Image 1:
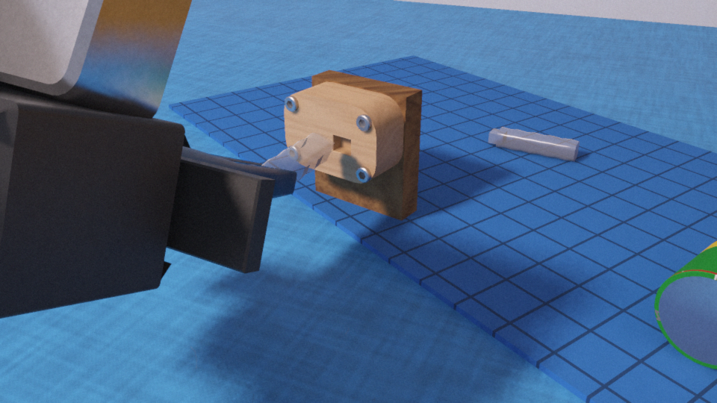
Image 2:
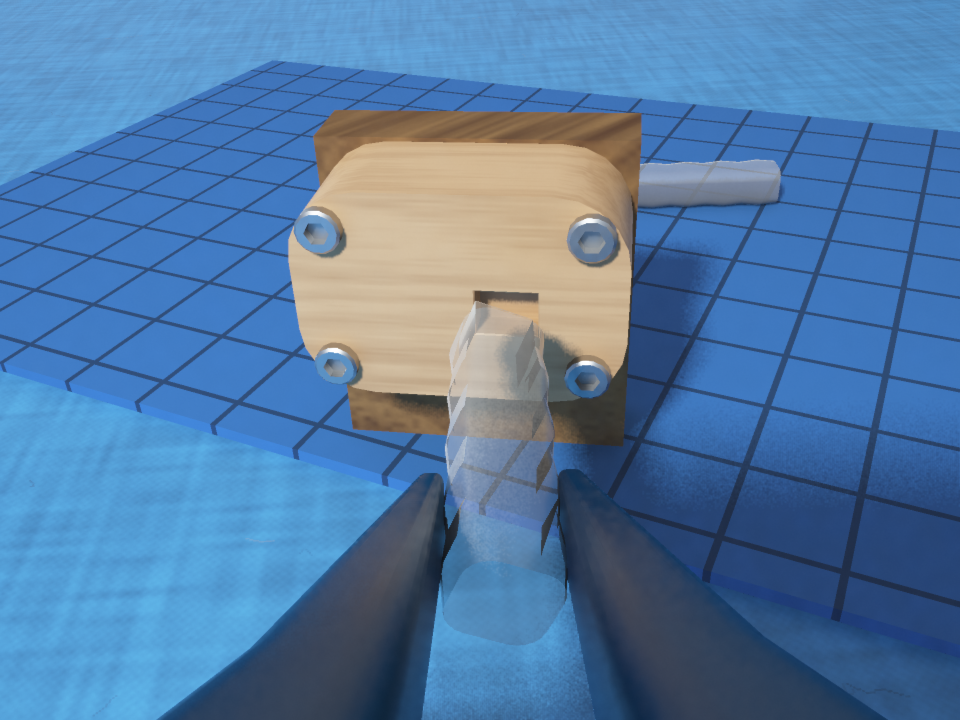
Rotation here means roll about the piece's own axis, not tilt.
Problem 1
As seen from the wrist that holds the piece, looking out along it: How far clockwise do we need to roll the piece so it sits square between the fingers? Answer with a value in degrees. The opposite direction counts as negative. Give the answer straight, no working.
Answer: -23
